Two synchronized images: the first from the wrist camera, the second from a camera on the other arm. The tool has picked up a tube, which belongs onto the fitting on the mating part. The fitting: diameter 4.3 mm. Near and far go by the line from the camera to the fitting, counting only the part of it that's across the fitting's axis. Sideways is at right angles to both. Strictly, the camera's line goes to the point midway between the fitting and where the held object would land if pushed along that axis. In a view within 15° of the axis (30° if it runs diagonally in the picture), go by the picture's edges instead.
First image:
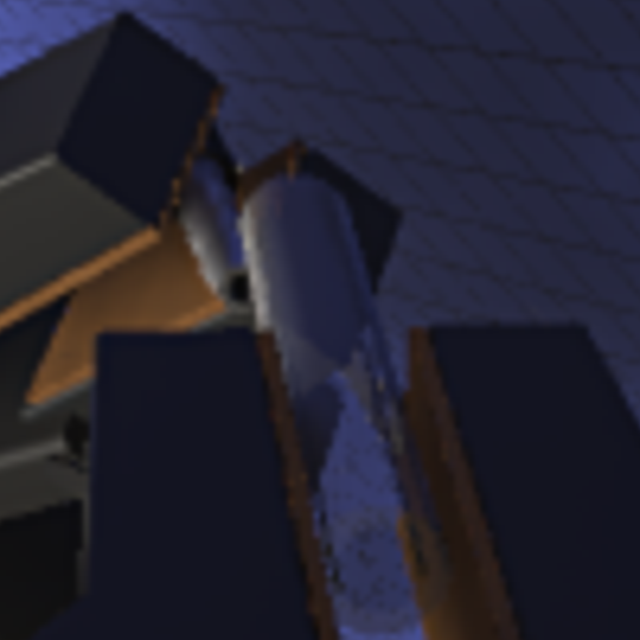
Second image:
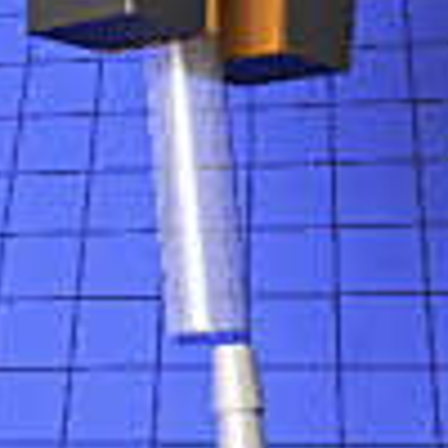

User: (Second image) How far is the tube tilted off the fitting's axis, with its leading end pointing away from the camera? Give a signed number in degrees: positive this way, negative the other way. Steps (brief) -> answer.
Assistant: Leading end at [209, 338]
20 mm back along its center line: [189, 114]
If it were straight, that would be at [189, 123]
The difference has a component of 10.1 px toward the camera
At about 4.17 px/mm, that's 10.1 / 4.17 = 2.4 mm
Its back end leans asin(2.4 / 20) = 7° that way, so its leading end points away from the camera
=> 7

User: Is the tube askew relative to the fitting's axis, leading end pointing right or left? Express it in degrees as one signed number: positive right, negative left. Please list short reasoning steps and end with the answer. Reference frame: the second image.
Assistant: Leading end at [209, 338]
20 mm back along its center line: [189, 114]
If it were straight, that would be at [189, 123]
The difference has a component of 1.5 px right
At about 11.14 px/mm, that's 1.5 / 11.14 = 0.1 mm
Its back end leans asin(0.1 / 20) = 0° that way
=> 0

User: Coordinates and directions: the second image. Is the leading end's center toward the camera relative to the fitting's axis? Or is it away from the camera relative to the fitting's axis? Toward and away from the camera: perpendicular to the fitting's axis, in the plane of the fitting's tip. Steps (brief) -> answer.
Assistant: The second image: leading end at [209, 338], fitting at [232, 350]
The first image: leading end at [295, 223], fitting at [243, 289]
Let g be the gap along the axis, d the offset away from the second image's camera, and s the offset to the right in the second image
s ≈ -1.8 mm
In the second image it looks 1.1 mm out along the axis: 0.97 g - 0.26 d = 1.1
In the first image it looks 4.9 mm across the axis (right is positive): 0.93 d + 0.36 s = 4.9
Solving: g = 2.7 mm, d = 6.0 mm
=> Away

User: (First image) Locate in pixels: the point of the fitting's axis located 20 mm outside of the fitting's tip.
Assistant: [298, 410]

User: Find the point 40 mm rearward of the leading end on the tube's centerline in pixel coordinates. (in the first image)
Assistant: [375, 556]

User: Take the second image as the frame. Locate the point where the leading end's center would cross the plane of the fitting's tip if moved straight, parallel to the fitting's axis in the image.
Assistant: [212, 369]

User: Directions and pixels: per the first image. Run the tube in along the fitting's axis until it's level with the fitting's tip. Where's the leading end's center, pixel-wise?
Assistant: [287, 210]
